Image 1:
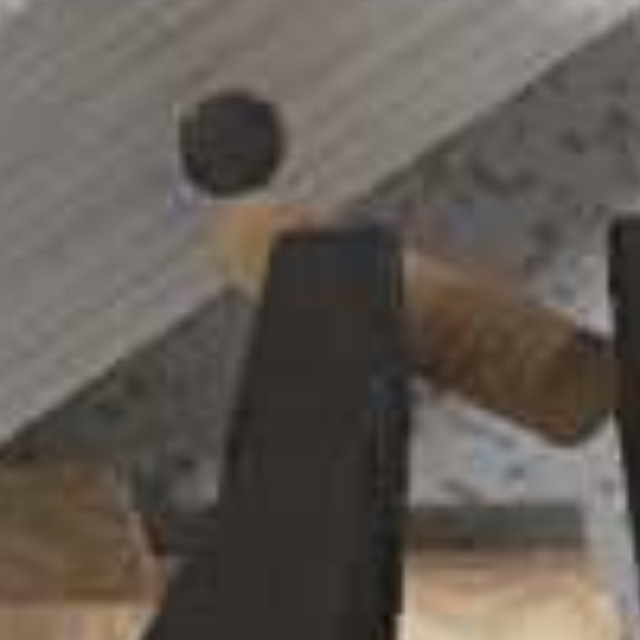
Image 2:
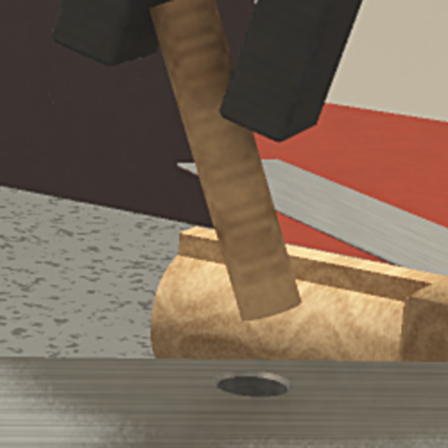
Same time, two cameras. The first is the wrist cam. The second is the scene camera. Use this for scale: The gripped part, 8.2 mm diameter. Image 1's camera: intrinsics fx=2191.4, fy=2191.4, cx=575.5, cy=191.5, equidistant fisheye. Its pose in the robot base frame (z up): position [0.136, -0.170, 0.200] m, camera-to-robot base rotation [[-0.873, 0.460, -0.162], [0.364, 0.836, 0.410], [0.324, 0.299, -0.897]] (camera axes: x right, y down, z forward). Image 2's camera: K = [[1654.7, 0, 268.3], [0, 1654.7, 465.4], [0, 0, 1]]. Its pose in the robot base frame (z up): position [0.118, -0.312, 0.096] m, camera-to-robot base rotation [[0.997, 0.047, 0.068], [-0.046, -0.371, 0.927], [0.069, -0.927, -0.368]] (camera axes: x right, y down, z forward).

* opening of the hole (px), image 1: (232, 149)
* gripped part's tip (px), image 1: (253, 239)
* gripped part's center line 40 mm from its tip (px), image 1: (571, 386)
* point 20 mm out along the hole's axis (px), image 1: (280, 224)
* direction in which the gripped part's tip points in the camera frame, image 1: [-0.64, -0.23, 0.73]
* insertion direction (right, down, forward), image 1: [-0.32, -0.30, 0.90]
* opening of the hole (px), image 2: (252, 383)
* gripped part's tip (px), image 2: (271, 310)
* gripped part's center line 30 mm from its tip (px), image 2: (205, 84)
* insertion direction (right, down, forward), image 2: [-0.07, 0.93, 0.37]
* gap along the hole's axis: 8.6 mm
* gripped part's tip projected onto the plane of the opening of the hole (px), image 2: (267, 372)
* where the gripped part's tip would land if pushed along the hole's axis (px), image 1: (234, 207)
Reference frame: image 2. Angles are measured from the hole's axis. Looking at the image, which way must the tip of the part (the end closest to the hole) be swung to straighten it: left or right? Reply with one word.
left
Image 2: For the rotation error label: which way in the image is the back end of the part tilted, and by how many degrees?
Left, 20°
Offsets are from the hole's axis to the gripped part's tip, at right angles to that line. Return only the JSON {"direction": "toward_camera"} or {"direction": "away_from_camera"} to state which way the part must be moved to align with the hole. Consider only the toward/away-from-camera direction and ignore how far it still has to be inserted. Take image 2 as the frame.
{"direction": "toward_camera"}
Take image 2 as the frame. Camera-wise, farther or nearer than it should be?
Farther
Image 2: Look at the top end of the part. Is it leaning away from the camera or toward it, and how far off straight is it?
Away from the camera, 6 degrees
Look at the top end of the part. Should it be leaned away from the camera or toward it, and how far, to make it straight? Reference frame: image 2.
Toward the camera, 6 degrees
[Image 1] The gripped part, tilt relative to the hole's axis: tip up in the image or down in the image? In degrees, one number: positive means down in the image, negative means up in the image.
1
